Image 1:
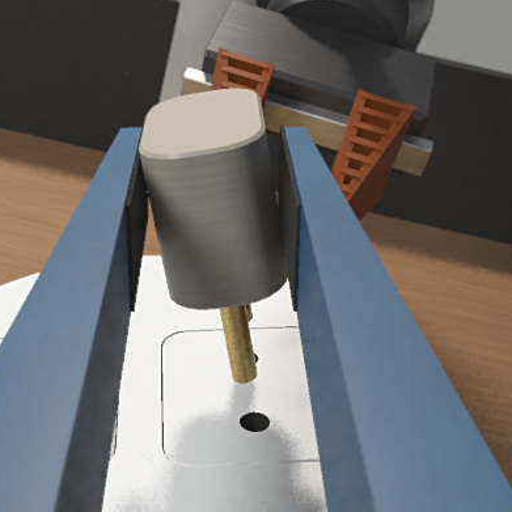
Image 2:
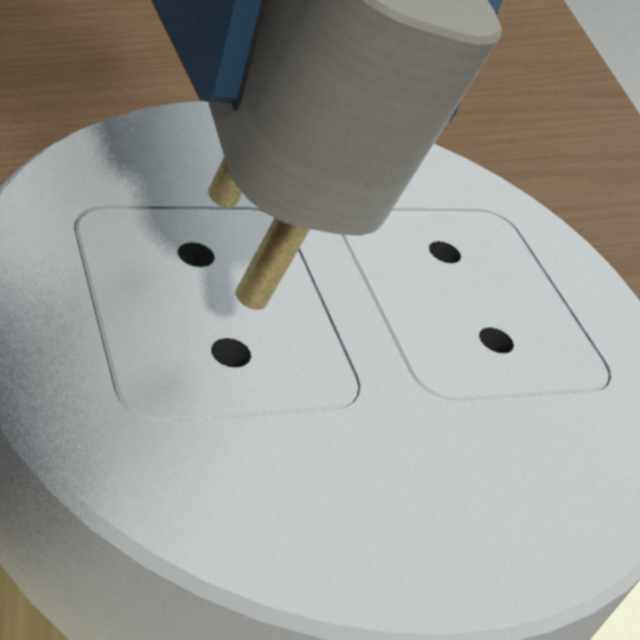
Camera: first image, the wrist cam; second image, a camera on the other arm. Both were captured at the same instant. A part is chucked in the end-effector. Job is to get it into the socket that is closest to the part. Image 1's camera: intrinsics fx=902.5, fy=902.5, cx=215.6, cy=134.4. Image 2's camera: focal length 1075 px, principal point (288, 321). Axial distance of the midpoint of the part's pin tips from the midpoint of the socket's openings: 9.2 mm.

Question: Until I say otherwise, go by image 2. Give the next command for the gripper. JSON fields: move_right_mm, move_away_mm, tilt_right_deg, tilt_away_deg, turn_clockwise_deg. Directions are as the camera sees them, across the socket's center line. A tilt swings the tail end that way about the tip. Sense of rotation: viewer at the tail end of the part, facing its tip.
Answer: {"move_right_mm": -0.9, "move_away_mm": -1.0, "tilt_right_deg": -9, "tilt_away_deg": -2, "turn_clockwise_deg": -3}
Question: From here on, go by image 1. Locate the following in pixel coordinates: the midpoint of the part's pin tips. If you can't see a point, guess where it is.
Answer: (243, 347)
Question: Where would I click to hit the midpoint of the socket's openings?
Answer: (249, 388)
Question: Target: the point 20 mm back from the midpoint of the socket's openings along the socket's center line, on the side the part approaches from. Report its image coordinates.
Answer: (250, 293)
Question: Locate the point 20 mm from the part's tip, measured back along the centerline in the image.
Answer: (225, 248)
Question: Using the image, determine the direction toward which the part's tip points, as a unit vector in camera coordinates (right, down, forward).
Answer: [0.17, 0.93, 0.32]
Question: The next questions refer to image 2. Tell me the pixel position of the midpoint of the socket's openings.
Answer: (212, 301)
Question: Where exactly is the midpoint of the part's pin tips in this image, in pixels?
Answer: (235, 247)
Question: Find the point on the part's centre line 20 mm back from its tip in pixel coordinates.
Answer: (298, 125)
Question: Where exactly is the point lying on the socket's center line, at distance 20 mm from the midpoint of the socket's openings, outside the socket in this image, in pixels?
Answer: (245, 182)
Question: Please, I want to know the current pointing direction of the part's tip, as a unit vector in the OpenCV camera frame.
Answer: [-0.40, 0.68, 0.62]
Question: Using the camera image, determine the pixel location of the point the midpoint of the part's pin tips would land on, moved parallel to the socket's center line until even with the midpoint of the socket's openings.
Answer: (220, 298)
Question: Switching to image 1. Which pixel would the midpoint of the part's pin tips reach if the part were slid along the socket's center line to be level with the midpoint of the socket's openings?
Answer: (243, 390)
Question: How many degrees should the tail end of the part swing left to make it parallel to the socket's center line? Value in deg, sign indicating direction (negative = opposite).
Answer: -9
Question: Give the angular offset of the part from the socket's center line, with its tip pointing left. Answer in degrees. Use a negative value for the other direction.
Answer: -9
